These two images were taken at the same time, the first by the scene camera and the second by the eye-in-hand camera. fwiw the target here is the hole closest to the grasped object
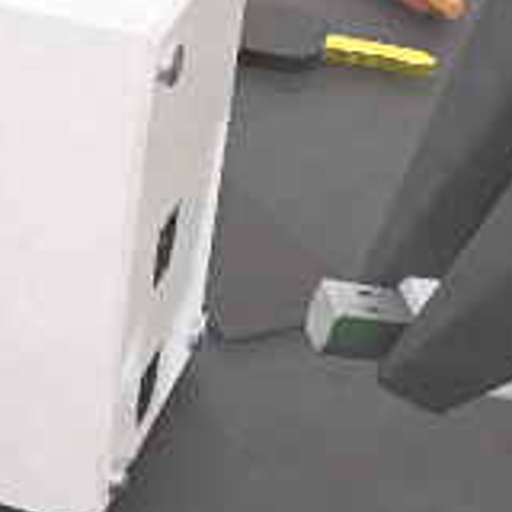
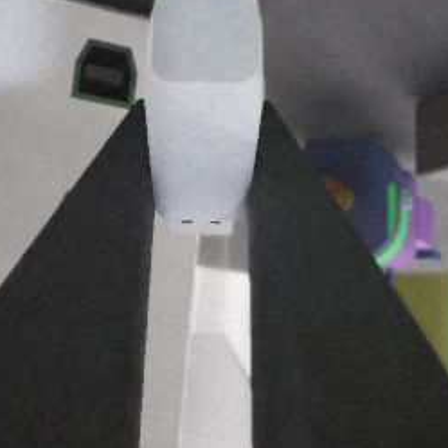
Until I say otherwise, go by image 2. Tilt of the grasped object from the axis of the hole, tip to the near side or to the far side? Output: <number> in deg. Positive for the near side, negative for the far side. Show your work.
Tip at (201, 207)
30 mm back along its center line: (203, 112)
If it were straight, that would be at (339, 181)
The difference has a component of 96.7 px to the near side
At about 7.66 px/mm, that's 96.7 / 7.66 = 12.6 mm
Its rear end leans asin(12.6 / 30) = 25° that way, so its tip points to the far side
=> -25
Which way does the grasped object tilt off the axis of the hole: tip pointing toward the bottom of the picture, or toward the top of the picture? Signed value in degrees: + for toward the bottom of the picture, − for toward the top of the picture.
19
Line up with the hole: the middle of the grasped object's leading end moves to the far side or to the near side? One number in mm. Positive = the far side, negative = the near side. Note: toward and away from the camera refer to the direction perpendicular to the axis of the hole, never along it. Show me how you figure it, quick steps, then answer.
Image 2: tip at (201, 207), hole at (85, 227)
Image 1: tip at (320, 318), hole at (165, 246)
Let g be the gap along the axis, d the offset away from image 2's camera, and s the offset downward in image 2
s ≈ 0.3 mm
In image 2 it looks 15.1 mm out along the axis: 0.4 g + 0.92 d = 15.1
In image 1 it looks 21.9 mm out along the axis: 0.98 g - 0.13 d - 0.14 s = 21.9
Solving: g = 23.2 mm, d = 6.3 mm
=> -6.3
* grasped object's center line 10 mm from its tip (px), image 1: (388, 328)
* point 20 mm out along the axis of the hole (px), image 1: (308, 281)
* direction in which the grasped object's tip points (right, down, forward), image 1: [-0.95, -0.14, -0.27]
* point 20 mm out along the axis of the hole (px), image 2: (148, 215)
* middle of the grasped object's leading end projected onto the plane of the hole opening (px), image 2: (124, 222)
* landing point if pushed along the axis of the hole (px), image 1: (151, 276)
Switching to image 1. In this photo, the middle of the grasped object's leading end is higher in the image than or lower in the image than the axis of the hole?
lower
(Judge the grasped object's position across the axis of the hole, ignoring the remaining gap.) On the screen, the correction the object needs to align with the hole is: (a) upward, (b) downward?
(a) upward
